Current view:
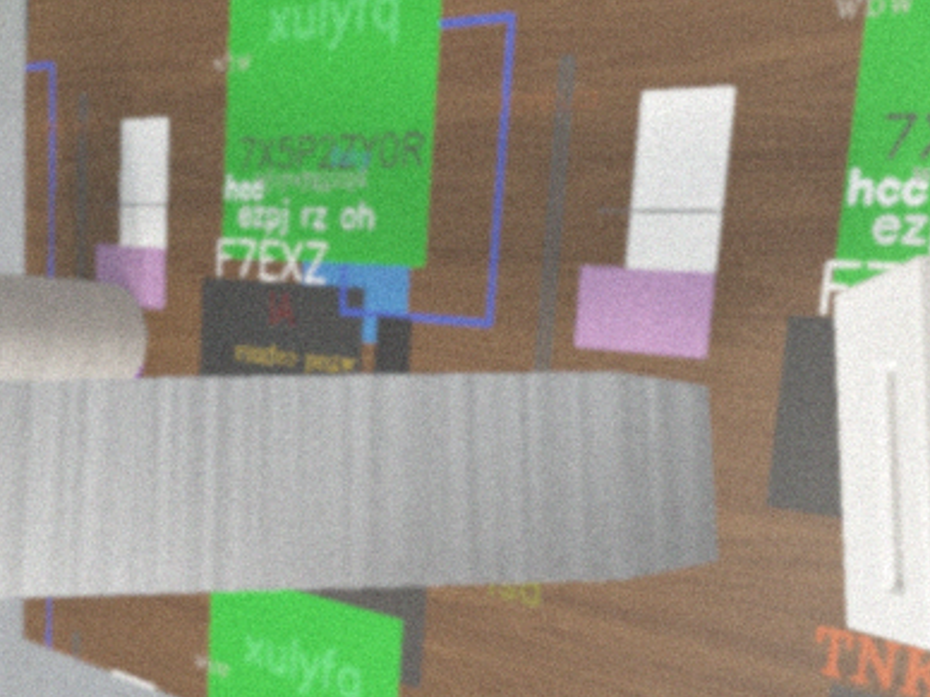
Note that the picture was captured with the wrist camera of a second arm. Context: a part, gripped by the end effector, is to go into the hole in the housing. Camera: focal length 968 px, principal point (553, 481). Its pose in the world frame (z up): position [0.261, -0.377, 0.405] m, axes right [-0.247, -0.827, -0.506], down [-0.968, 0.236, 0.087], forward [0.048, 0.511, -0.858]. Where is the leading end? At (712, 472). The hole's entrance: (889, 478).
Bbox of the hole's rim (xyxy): [878, 367, 900, 588]
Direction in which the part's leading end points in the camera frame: [1.00, -0.02, 0.08]
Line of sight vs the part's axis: 76°
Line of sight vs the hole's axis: 61°
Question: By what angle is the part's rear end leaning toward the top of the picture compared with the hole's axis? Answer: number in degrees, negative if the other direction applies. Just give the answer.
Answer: 1
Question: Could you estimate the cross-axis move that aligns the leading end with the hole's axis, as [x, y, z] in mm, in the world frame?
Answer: [-1.1, -1.0, 1.4]
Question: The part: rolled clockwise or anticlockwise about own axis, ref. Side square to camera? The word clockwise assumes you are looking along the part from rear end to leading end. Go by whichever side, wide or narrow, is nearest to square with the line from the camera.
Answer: Anticlockwise
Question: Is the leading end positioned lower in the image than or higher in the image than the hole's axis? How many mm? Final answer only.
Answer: 1.0 mm higher
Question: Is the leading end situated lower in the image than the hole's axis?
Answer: No
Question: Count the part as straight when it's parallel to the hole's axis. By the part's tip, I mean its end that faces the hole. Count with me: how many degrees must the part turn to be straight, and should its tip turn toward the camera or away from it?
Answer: 6 degrees, away from the camera.
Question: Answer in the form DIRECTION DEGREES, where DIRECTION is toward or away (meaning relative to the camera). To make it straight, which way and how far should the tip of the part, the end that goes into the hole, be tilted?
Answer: away 6
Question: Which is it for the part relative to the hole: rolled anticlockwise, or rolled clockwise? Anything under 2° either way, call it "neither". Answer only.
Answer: Anticlockwise
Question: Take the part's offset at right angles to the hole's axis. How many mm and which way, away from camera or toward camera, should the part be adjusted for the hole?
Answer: 1.8 mm toward the camera.
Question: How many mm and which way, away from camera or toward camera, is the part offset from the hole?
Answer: 1.8 mm away from the camera.
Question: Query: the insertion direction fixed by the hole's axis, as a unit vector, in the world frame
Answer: [-0.20, -0.73, -0.65]
